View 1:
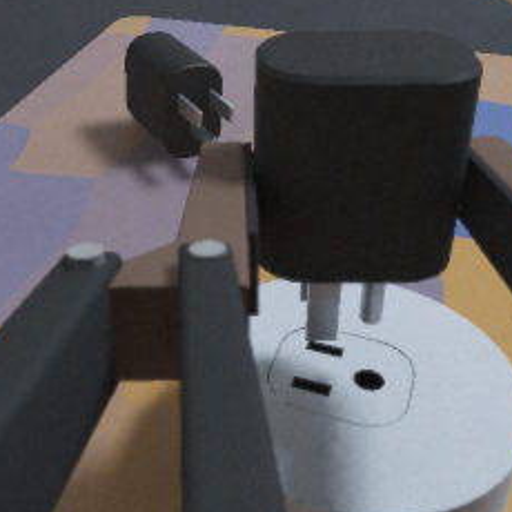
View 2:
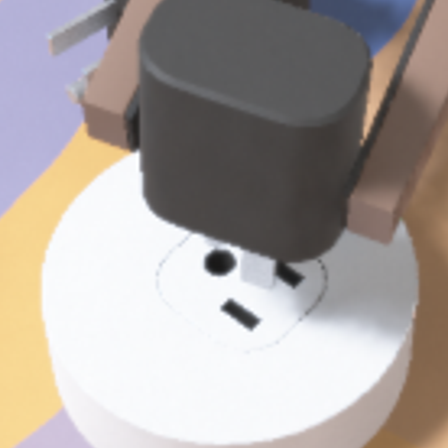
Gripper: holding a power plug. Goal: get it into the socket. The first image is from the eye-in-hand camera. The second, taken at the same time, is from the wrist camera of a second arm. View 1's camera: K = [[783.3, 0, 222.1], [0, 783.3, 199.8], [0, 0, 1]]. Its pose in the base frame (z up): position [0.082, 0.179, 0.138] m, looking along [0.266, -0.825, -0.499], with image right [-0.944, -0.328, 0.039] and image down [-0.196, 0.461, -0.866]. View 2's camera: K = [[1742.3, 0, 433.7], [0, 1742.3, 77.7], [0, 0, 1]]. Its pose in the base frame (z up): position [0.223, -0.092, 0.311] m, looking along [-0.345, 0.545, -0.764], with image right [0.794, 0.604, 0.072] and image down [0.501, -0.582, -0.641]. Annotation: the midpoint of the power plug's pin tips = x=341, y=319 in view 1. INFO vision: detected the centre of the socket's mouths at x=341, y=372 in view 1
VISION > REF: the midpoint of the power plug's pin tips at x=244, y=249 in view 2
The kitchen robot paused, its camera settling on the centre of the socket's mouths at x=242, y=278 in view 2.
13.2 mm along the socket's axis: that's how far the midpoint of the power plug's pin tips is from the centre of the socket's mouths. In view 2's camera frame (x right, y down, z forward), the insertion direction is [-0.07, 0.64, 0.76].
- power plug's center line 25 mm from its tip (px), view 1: x=351, y=217
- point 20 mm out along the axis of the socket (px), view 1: x=352, y=298
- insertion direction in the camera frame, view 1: [-0.04, 0.87, 0.50]
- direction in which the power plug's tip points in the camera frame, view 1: [0.00, 0.86, 0.51]
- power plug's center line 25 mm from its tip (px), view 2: x=248, y=170
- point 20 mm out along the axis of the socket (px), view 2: x=240, y=219
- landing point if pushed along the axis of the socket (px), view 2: x=244, y=287
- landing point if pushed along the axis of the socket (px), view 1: x=334, y=367

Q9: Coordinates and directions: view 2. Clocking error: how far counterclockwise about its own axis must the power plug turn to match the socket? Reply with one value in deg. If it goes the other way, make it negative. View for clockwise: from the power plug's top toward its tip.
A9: -19

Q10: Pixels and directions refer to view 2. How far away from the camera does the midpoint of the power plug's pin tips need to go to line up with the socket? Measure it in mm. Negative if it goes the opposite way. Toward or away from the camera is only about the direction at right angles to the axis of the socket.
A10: 2.1
